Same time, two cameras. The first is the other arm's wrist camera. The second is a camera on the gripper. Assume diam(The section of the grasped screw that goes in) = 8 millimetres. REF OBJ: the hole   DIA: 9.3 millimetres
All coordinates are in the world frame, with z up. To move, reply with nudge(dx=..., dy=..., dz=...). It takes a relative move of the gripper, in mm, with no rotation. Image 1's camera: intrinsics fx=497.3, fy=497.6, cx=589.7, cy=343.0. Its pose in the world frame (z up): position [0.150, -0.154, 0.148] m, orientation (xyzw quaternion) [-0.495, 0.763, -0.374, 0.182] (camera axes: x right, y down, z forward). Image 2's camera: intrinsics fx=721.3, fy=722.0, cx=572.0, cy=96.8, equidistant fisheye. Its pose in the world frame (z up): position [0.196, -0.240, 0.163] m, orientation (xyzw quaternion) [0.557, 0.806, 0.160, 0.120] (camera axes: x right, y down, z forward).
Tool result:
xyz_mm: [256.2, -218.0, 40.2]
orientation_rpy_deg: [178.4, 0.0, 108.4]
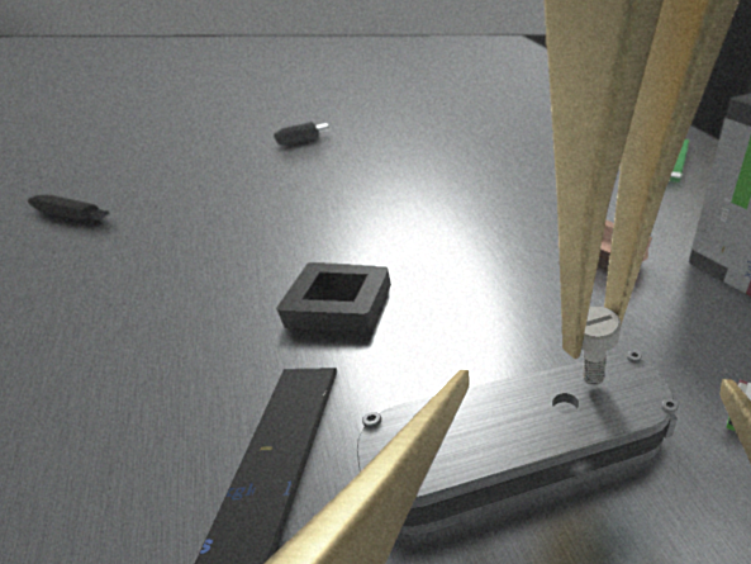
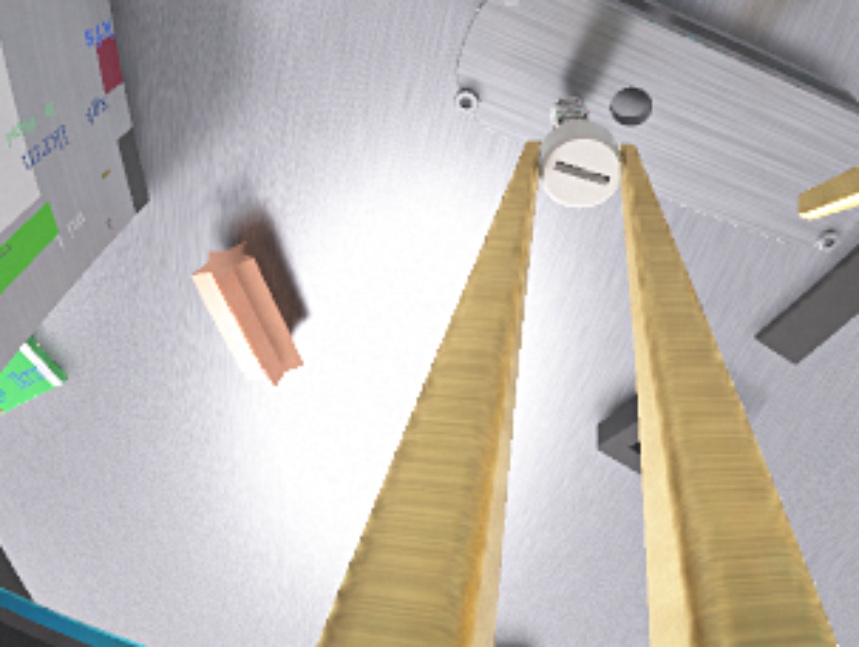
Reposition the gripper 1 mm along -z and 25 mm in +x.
nudge(dx=25.0, dy=0.0, dz=-1.0)
